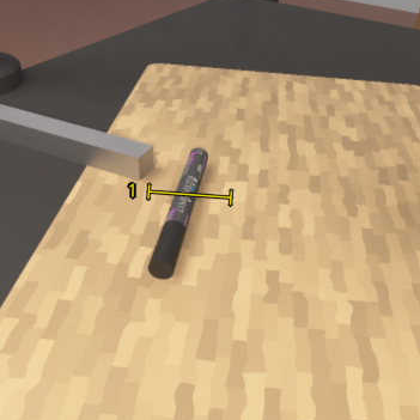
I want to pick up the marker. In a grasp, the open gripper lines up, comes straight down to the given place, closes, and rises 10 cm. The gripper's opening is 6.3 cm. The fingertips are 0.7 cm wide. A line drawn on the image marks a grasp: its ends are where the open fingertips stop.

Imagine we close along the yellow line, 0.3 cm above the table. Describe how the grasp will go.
It's held firmly, and lifts cleanly.
